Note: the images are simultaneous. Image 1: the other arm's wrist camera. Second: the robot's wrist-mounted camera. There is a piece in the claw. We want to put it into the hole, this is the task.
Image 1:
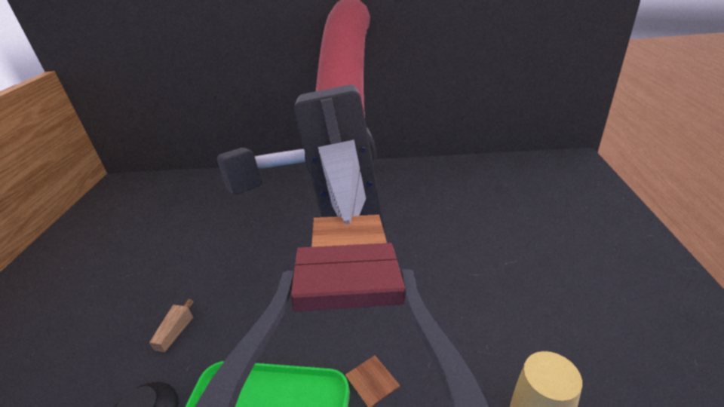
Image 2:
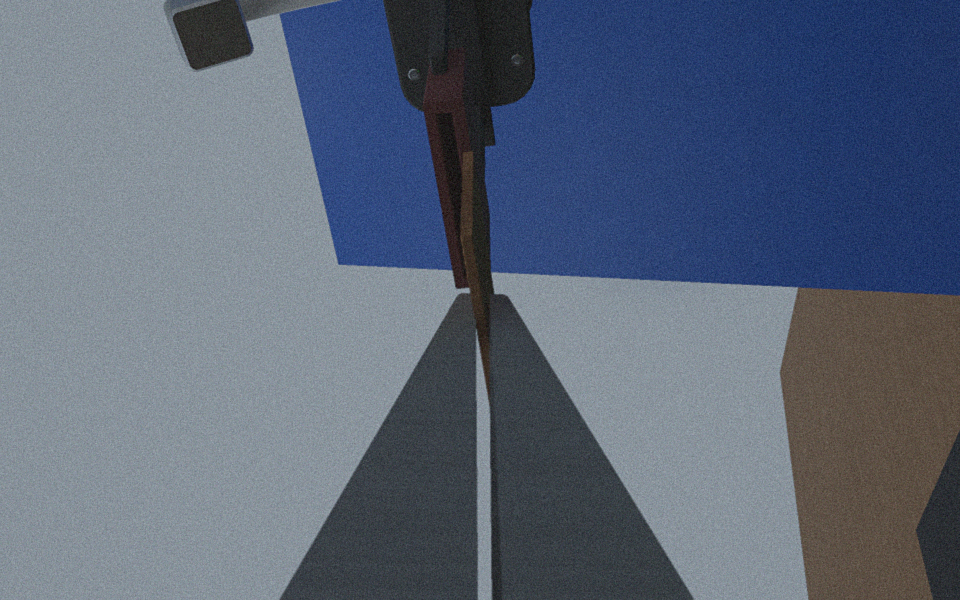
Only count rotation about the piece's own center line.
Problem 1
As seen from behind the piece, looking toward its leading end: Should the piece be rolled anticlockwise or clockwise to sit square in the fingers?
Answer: Clockwise
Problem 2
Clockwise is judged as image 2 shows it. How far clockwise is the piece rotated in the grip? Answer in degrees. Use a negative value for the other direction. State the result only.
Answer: -10
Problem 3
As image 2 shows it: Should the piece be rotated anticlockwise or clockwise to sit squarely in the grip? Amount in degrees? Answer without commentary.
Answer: Clockwise, 10°
